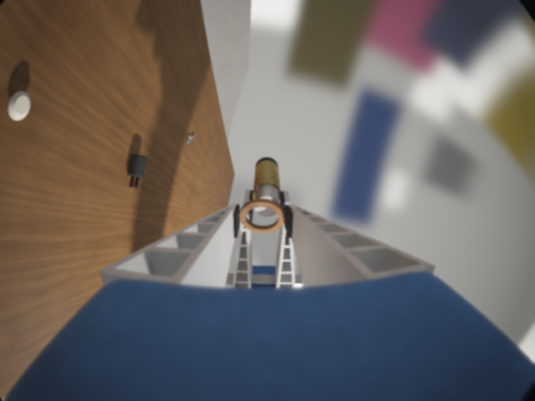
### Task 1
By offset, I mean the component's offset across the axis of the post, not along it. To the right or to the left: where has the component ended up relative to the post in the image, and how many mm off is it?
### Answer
To the left, 3 mm

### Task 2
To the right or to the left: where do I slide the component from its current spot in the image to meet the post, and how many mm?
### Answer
To the right, 3 mm

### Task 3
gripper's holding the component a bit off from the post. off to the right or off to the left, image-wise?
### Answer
to the left

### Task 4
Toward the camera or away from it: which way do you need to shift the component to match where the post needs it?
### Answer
Toward

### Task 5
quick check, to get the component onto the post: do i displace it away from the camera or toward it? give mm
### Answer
toward the camera, 5 mm

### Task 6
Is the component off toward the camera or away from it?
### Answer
away

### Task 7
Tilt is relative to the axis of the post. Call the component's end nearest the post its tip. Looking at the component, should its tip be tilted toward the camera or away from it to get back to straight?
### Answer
away
